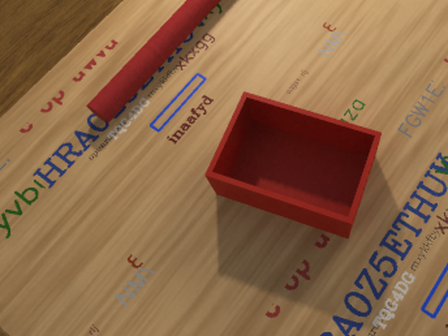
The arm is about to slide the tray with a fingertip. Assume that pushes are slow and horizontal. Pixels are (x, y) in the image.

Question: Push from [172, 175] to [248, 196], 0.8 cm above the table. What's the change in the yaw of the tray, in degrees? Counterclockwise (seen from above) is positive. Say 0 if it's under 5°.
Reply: 18
